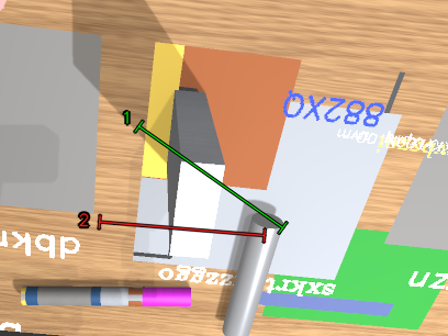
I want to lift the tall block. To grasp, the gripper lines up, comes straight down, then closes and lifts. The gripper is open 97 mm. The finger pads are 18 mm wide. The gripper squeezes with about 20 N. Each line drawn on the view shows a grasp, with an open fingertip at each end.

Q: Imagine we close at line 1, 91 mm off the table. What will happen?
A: It's held firmly, and lifts cleanly.
